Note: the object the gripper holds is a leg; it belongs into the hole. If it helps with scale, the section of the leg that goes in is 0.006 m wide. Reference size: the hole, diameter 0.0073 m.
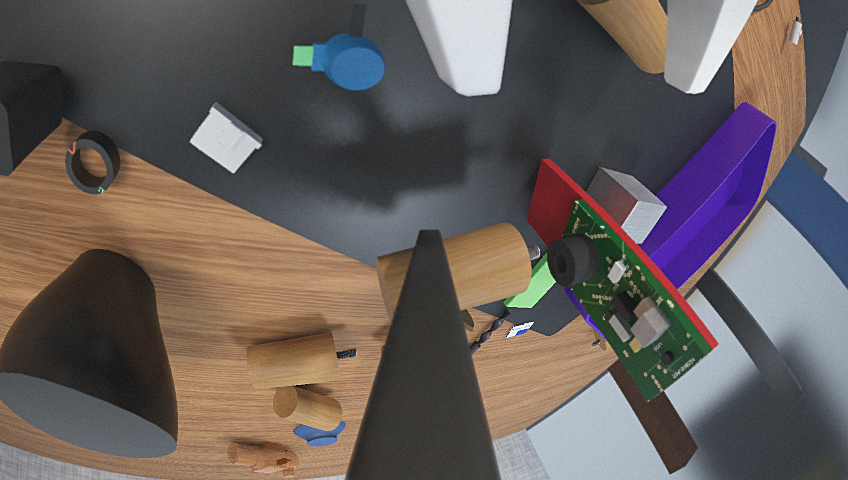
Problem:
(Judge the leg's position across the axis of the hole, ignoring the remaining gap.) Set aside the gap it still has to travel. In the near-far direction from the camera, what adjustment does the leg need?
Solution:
Move it nearer the camera.

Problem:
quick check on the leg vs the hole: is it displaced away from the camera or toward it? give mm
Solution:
away from the camera, 4.0 mm

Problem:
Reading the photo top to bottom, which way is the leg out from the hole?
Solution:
Toward the top

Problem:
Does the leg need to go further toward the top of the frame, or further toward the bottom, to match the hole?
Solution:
Further toward the bottom

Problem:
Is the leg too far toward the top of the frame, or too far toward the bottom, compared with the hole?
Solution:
Too far toward the top
